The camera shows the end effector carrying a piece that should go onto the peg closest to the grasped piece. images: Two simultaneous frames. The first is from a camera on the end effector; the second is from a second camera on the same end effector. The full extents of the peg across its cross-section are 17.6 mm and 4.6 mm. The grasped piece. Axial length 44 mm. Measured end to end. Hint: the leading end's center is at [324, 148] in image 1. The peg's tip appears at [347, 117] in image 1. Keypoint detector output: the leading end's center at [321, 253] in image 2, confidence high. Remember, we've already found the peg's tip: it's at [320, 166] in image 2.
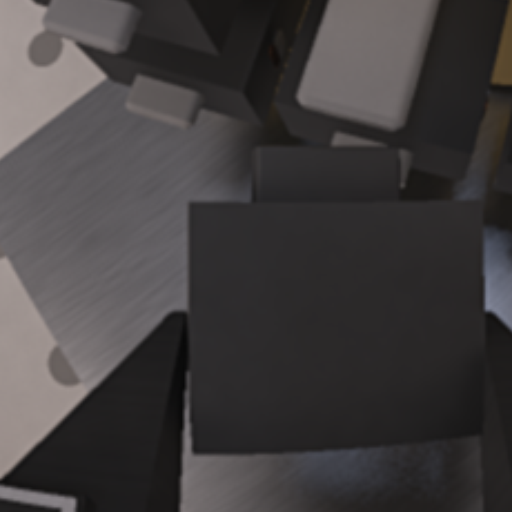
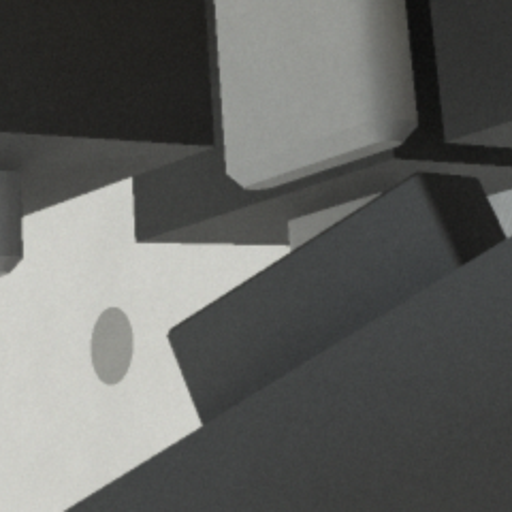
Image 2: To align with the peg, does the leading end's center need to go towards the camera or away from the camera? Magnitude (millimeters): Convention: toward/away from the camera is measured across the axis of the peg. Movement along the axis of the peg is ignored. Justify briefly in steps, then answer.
Image 2: leading end at [321, 253], peg at [320, 166]
Image 1: leading end at [324, 148], peg at [347, 117]
Let g be the gap along the axis, d the offset away from image 2's camera, and s the offset to the right in image 2
s ≈ -0.4 mm
In image 2 it looks 5.8 mm out along the axis: 0.98 g + 0.19 d = 5.8
In image 1 it looks -2.0 mm across the axis (right is positive): -0.65 d + 0.76 s = -2.0
Solving: g = 5.4 mm, d = 2.6 mm
Answer: towards, 2.6 mm

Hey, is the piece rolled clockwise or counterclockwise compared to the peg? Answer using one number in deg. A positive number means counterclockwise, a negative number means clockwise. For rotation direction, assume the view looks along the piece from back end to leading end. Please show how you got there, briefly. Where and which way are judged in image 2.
Across its leading end, its midline runs from [199, 330] to [450, 171]
Matched to the peg, that would run from [233, 325] to [419, 173]
So it's rolled about 18° clockwise
Answer: -18

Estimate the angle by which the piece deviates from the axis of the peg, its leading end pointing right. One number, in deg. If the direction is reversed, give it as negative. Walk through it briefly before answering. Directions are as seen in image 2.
Leading end at [321, 253]
10 mm back along its center line: [381, 389]
If it were straight, that would be at [334, 405]
The difference has a component of 47.9 px right
At about 15.29 px/mm, that's 47.9 / 15.29 = 3.1 mm
Its back end leans asin(3.1 / 10) = 18° that way, so its leading end points left
Answer: -18

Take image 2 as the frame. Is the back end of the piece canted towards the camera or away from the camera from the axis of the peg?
towards

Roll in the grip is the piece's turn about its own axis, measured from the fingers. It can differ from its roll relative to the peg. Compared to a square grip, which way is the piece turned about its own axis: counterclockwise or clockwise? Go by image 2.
clockwise
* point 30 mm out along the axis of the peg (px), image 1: [287, 303]
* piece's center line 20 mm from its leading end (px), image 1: [325, 276]
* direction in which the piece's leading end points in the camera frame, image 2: [-0.43, -0.82, 0.38]
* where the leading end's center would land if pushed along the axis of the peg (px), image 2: [315, 174]
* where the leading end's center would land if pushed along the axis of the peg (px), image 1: [334, 116]

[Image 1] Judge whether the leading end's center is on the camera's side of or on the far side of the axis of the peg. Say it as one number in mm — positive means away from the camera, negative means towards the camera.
+1.7
